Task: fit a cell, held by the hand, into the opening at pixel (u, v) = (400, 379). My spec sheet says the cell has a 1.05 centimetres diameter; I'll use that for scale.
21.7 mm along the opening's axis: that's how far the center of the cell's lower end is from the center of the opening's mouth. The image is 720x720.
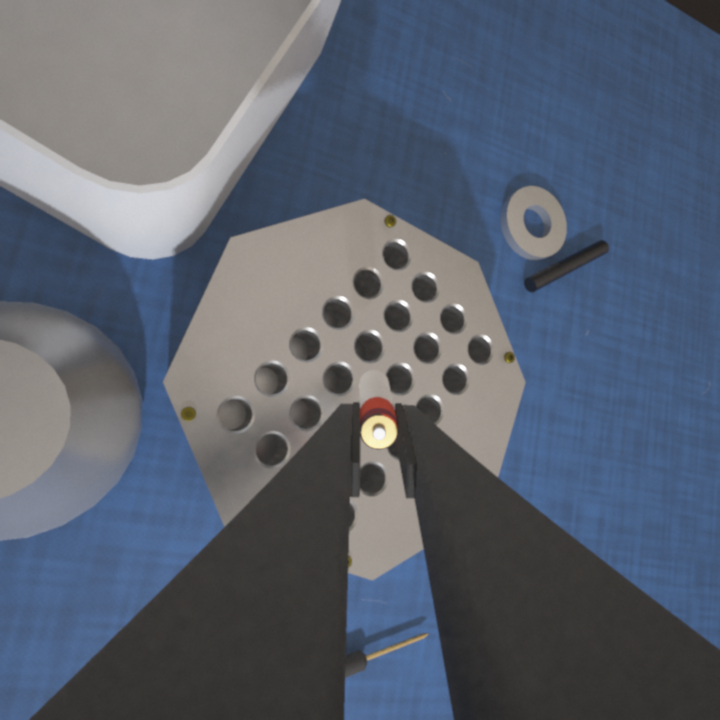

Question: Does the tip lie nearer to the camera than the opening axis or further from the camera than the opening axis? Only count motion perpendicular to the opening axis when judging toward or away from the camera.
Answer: Nearer
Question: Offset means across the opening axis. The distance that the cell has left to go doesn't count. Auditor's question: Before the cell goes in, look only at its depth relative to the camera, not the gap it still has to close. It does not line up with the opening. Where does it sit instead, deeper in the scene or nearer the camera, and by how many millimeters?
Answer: Nearer the camera, 20.6 mm
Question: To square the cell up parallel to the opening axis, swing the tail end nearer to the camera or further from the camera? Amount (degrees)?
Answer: Further, 23 degrees
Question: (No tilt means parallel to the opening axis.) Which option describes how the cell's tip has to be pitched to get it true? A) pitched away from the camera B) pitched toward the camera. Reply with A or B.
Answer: B
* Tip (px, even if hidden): (373, 383)
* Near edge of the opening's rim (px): (387, 381)
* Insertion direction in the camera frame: [-0.34, 0.10, 0.93]
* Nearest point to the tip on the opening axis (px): (424, 375)
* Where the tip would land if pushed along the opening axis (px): (353, 386)
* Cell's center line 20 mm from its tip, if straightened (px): (396, 380)
